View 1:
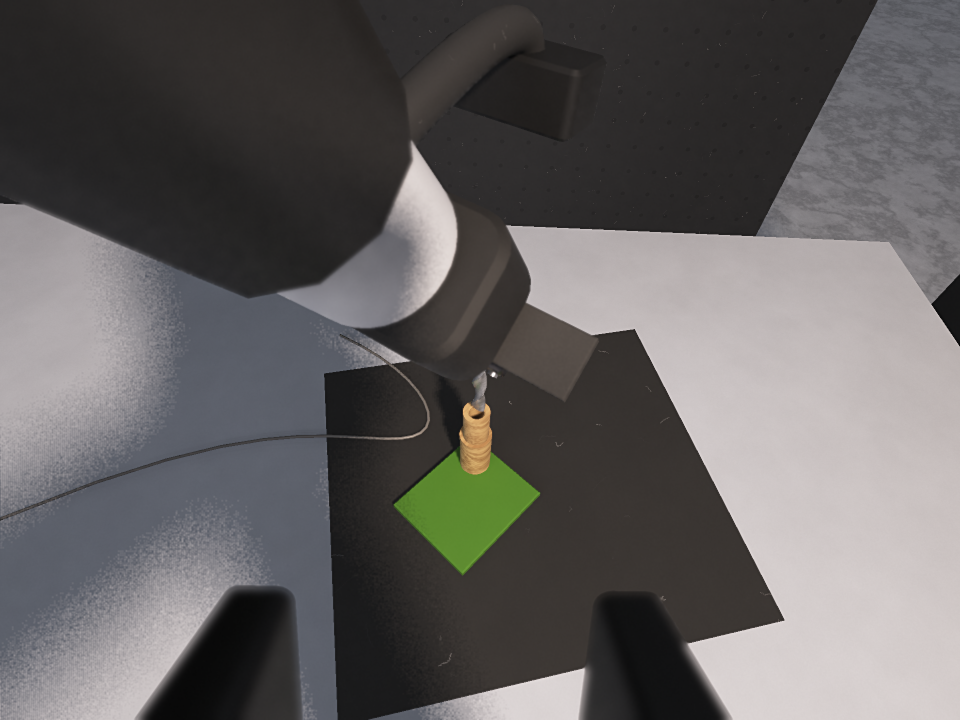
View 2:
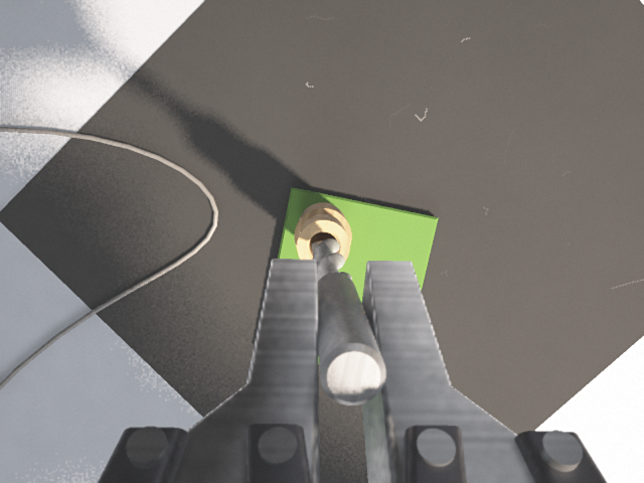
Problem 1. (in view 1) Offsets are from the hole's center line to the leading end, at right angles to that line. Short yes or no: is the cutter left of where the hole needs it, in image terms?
No

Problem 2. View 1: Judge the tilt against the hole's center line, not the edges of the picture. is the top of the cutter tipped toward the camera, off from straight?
yes

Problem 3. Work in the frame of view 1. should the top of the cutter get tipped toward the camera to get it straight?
no

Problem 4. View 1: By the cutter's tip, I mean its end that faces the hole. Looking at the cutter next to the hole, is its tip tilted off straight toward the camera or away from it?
Its tip is tilted off away from the camera.
